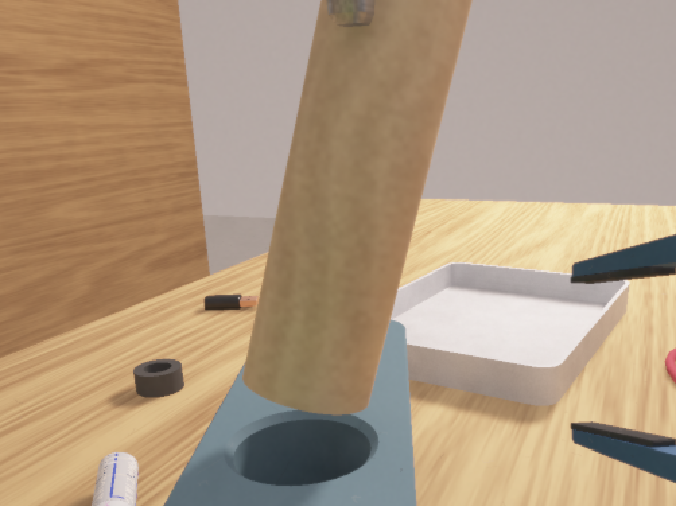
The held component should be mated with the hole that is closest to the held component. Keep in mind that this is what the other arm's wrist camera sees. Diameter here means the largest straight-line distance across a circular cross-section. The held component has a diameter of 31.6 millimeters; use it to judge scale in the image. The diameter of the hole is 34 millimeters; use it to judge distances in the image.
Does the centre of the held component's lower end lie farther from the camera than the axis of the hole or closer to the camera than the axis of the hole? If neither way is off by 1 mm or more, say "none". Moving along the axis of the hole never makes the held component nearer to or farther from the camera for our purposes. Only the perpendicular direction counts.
Farther
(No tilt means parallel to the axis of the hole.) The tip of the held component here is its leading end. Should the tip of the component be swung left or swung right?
It should be swung right.
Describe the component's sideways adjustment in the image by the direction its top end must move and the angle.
Left, 16°
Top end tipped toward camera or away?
away
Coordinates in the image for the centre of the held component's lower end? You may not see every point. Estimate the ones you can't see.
[306, 388]
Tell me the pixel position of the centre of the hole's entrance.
[302, 443]
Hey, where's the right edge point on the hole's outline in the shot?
[370, 437]
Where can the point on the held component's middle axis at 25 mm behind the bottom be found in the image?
[329, 290]
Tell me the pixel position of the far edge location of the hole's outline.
[300, 413]
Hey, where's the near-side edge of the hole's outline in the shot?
[304, 480]
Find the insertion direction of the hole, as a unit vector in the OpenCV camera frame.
[0.03, 0.94, 0.33]
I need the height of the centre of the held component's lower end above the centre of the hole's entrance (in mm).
13
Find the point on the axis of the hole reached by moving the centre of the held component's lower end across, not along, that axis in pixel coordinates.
[298, 394]
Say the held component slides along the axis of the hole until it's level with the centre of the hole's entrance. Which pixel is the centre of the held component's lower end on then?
[309, 435]
